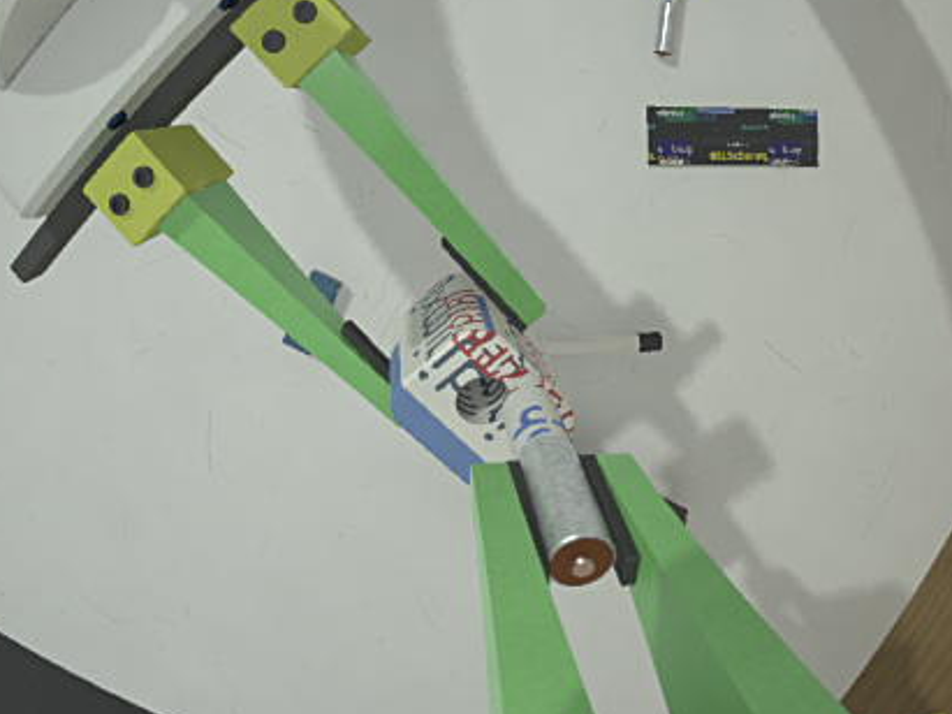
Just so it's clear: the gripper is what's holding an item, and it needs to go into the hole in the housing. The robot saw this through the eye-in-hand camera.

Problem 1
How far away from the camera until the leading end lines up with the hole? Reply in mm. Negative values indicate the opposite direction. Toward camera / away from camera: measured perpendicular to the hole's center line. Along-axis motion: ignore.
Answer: -2.8
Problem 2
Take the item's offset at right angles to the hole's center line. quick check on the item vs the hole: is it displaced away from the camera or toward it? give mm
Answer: away from the camera, 2.8 mm
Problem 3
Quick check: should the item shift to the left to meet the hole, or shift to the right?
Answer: It should shift to the left.
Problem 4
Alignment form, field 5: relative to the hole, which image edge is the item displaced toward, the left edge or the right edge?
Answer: Right edge
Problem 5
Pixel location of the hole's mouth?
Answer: [483, 401]
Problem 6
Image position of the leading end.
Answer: [528, 408]
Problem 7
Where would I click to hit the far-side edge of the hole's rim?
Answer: [490, 423]
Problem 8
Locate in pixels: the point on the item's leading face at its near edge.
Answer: [521, 387]
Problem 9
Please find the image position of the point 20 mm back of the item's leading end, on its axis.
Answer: [548, 468]
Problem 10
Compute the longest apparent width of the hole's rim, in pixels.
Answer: 56
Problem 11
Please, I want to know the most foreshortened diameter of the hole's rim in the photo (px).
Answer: 48
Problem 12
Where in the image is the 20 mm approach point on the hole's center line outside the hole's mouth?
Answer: [497, 458]
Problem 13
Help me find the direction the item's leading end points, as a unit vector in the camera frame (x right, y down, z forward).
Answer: [-0.09, -0.35, 0.93]
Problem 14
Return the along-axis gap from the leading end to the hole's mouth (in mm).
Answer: 3.1
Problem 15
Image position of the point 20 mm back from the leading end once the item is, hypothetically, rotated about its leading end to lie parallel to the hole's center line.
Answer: [548, 468]
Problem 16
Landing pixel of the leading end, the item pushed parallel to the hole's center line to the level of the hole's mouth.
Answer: [525, 400]
